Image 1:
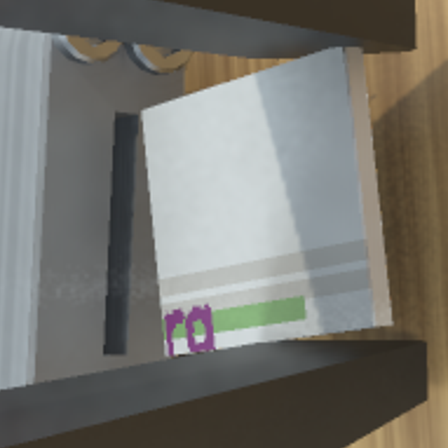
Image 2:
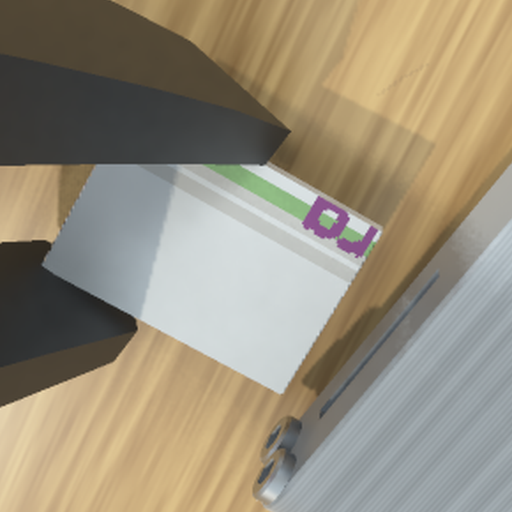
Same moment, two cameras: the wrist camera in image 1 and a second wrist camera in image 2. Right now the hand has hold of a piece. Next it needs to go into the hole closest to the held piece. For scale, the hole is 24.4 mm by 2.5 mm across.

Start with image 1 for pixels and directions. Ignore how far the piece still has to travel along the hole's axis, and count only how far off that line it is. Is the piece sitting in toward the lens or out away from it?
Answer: out
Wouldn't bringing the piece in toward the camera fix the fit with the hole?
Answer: Yes
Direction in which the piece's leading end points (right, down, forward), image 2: [0.85, 0.49, 0.17]
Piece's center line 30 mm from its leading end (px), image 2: (104, 187)
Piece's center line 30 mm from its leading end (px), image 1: (354, 187)
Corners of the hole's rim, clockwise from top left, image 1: (114, 111), (138, 114), (127, 355), (103, 355)
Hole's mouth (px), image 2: (377, 345)
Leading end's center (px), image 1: (162, 232)
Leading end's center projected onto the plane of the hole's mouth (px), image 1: (129, 234)
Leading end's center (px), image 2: (332, 312)
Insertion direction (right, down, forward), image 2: [0.79, 0.55, 0.26]
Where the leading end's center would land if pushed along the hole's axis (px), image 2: (378, 341)
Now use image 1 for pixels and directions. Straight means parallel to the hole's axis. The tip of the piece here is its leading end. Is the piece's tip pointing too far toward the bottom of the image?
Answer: Yes
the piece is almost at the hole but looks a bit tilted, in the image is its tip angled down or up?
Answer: its tip is angled down.
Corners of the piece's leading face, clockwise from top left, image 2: (383, 227), (383, 232), (282, 395), (284, 387)
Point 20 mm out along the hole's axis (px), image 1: (224, 227)
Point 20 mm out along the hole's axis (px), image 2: (237, 255)
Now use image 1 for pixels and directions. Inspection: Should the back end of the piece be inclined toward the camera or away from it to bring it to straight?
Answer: The back end should be inclined 4° toward the camera.
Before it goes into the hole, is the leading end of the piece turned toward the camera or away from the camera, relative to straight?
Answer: toward
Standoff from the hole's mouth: 7 mm
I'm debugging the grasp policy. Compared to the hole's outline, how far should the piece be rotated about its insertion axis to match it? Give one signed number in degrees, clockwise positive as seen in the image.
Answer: 6°
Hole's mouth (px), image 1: (121, 233)
